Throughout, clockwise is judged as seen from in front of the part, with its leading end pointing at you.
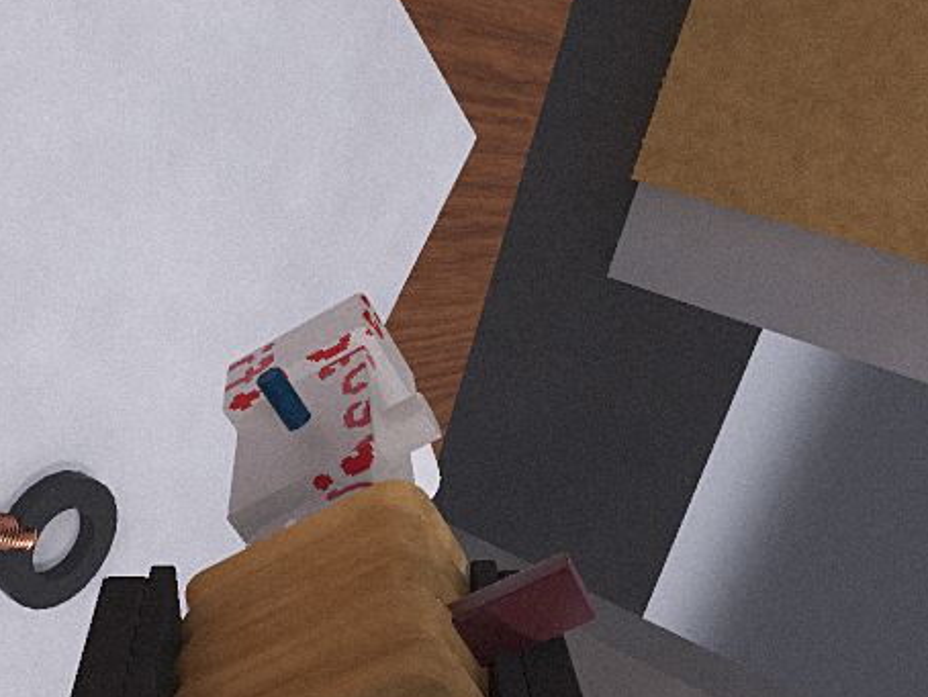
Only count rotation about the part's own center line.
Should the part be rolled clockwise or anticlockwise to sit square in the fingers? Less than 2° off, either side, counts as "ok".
anticlockwise
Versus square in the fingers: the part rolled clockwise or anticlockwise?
clockwise
